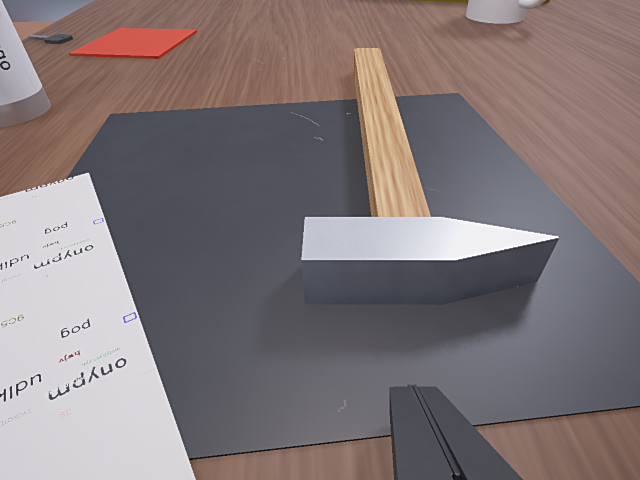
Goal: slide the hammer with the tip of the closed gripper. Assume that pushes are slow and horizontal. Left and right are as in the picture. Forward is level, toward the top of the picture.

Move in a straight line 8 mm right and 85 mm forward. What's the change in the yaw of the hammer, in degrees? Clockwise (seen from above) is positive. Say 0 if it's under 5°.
0

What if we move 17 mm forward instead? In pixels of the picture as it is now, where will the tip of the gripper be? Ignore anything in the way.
[403, 350]

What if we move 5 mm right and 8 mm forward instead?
[424, 374]
